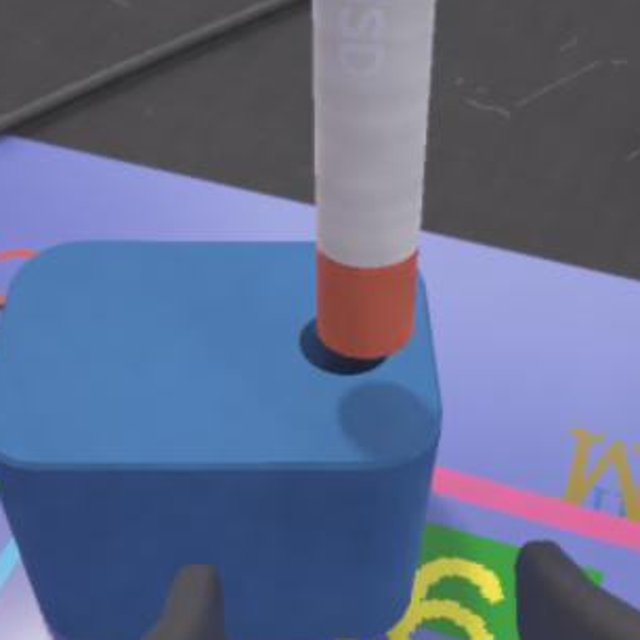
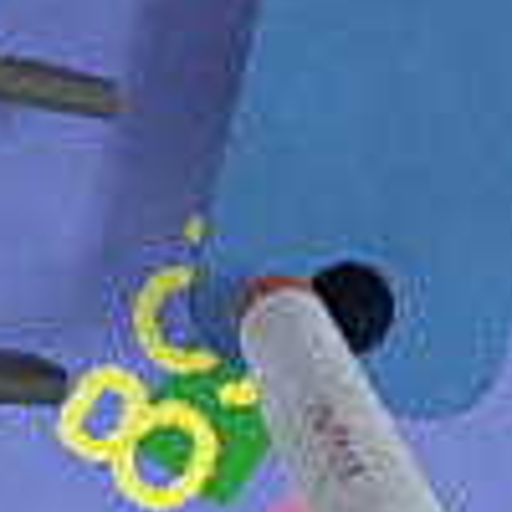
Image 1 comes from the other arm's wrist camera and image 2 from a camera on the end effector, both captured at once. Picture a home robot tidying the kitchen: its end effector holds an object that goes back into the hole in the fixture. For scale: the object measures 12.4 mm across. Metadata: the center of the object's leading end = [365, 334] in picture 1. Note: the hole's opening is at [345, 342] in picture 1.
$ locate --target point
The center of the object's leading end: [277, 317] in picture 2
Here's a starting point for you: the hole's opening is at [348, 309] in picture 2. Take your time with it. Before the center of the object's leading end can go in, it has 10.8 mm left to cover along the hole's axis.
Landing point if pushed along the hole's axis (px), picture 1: [360, 390]
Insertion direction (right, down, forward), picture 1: [-0.02, 0.66, 0.75]
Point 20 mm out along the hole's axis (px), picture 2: [346, 335]
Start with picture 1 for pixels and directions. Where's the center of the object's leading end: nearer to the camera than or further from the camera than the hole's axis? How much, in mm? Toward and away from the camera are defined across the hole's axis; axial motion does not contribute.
Nearer, 9 mm
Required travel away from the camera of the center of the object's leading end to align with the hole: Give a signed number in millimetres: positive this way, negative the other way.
9
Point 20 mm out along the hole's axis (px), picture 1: [351, 231]
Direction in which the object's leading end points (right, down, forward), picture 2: [-0.10, -0.38, 0.92]
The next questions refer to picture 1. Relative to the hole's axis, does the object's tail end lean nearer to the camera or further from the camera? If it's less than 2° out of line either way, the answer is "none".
Further
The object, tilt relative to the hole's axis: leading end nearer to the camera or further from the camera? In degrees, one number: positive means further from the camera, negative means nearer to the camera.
-7
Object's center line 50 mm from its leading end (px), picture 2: [313, 395]
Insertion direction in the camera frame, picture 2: [0.03, -0.38, 0.92]
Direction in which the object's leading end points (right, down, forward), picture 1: [0.01, 0.75, 0.67]
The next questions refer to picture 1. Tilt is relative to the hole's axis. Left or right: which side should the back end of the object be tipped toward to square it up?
Right
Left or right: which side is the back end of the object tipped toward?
Left
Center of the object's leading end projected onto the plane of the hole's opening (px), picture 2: [280, 303]
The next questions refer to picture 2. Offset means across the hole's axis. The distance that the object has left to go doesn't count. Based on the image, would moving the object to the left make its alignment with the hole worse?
Yes
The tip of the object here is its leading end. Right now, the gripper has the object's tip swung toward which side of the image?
Left
